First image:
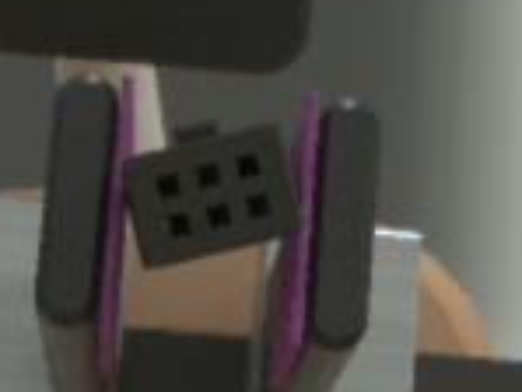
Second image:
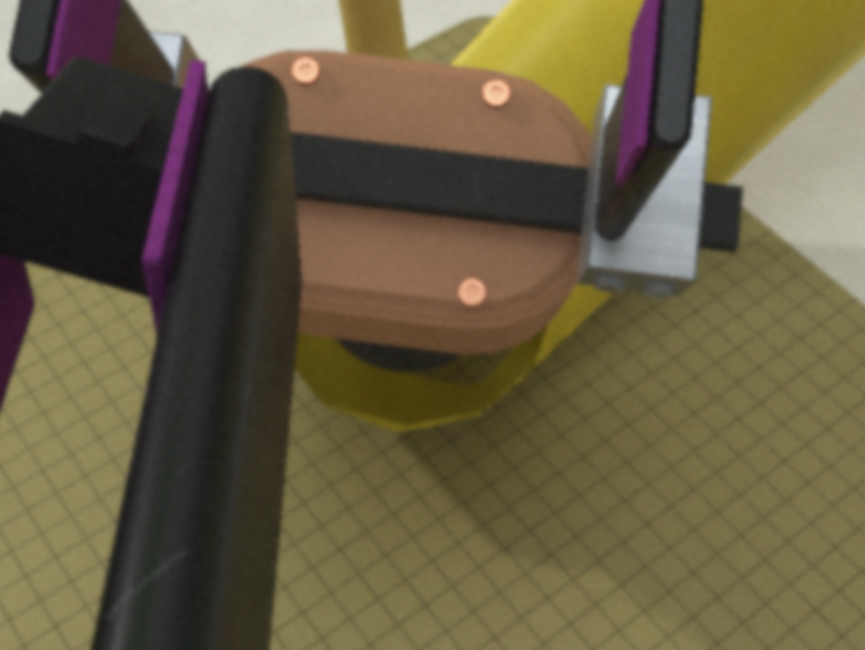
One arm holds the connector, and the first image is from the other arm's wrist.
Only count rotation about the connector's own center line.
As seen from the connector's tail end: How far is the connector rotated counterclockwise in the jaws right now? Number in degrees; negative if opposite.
-19
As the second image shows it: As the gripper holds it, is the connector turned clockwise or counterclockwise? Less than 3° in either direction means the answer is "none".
Clockwise
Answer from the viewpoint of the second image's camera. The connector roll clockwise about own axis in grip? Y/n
Yes
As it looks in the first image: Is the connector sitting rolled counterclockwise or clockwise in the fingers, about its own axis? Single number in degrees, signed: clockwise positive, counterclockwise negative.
-19
